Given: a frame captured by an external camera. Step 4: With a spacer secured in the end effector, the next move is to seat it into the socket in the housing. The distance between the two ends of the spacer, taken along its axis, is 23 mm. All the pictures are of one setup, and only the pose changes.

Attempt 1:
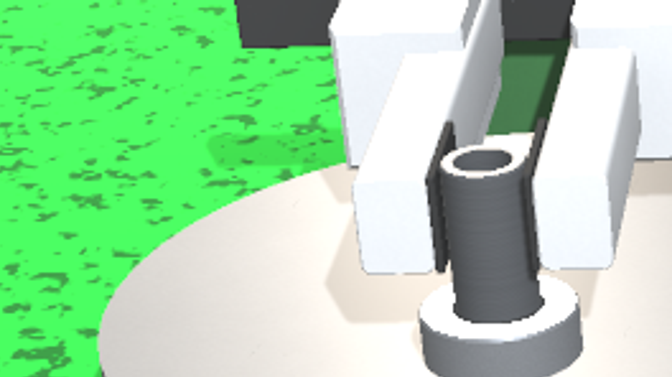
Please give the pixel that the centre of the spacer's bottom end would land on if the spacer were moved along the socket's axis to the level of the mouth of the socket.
(498, 304)

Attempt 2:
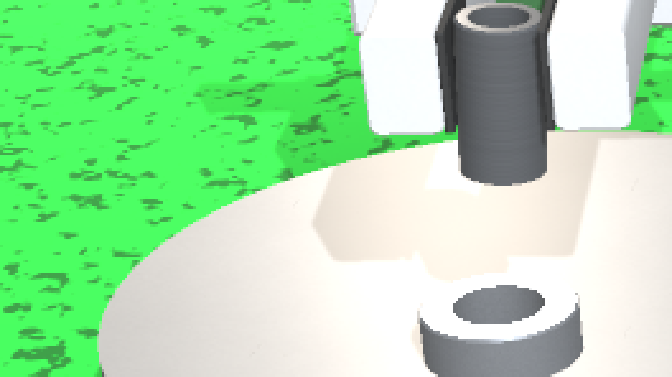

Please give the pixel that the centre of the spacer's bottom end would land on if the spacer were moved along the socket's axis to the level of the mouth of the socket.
(517, 307)
